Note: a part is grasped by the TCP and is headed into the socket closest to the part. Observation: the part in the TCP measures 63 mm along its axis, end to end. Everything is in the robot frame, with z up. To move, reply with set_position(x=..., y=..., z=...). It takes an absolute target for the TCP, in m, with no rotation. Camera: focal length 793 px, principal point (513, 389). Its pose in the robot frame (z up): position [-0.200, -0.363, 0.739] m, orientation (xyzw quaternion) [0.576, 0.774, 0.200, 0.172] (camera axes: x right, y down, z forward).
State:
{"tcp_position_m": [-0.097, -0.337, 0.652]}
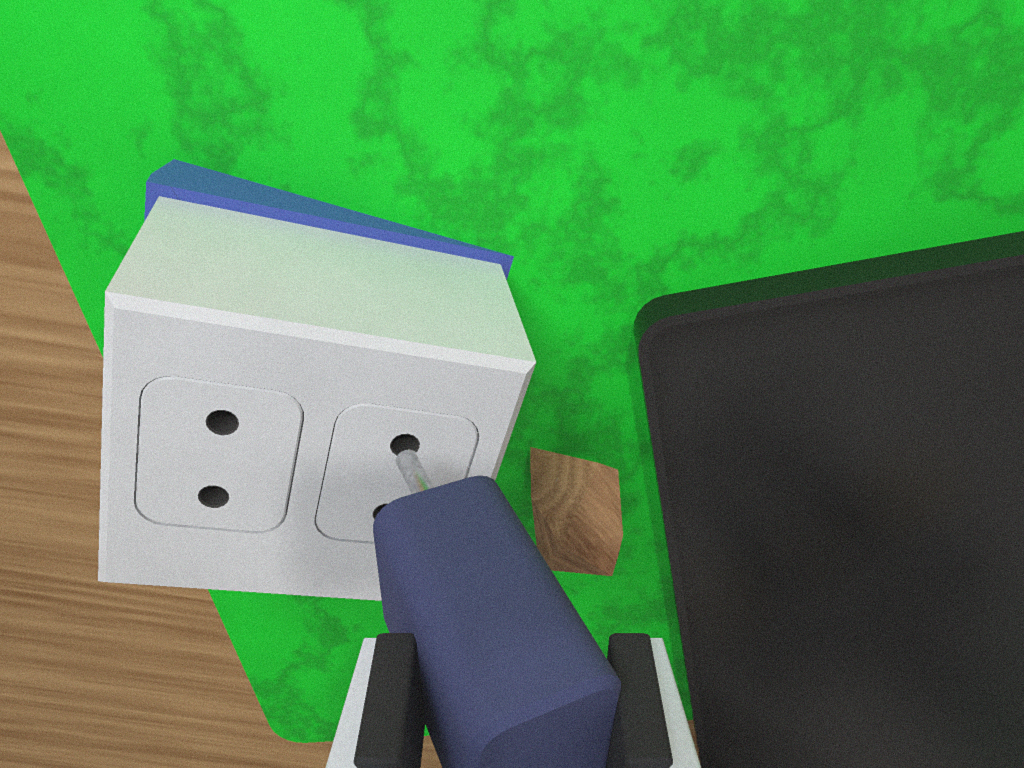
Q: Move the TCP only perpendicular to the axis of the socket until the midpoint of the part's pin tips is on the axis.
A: set_position(x=-0.094, y=-0.338, z=0.652)
